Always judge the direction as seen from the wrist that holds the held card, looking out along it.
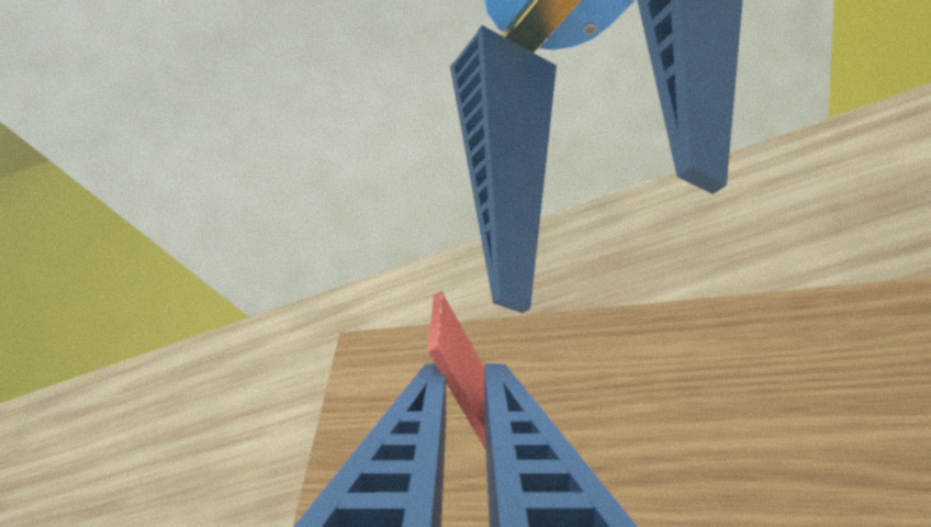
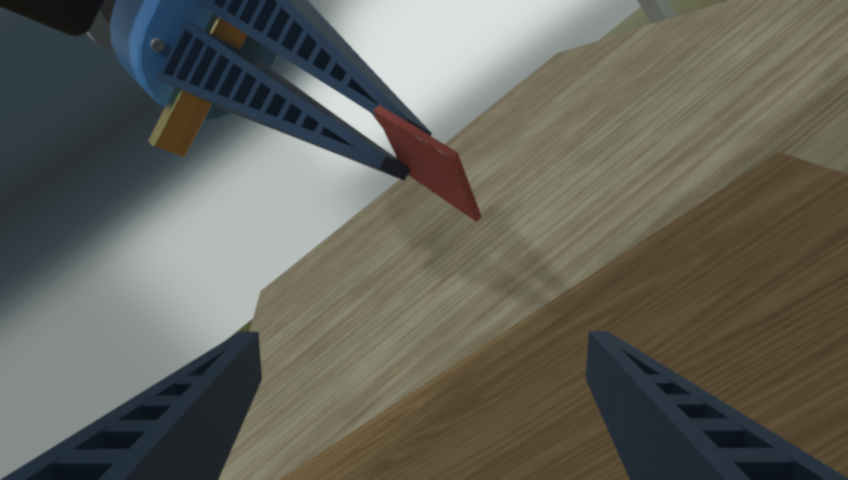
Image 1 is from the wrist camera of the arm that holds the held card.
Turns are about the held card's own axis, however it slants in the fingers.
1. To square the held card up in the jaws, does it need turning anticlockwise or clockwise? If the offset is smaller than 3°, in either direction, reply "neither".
Clockwise
